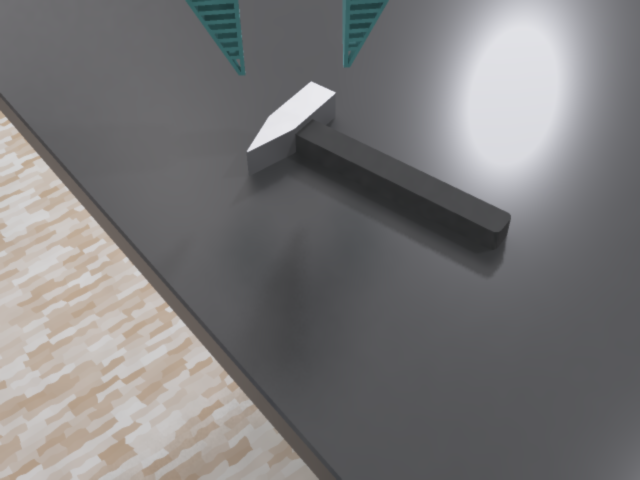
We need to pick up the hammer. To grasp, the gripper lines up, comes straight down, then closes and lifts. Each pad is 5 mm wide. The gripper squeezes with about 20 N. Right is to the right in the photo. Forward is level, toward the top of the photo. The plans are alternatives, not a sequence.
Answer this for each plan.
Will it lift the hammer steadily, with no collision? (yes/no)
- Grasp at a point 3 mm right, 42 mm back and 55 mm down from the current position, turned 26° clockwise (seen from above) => no
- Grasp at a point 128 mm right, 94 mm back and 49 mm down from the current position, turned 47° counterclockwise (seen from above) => no
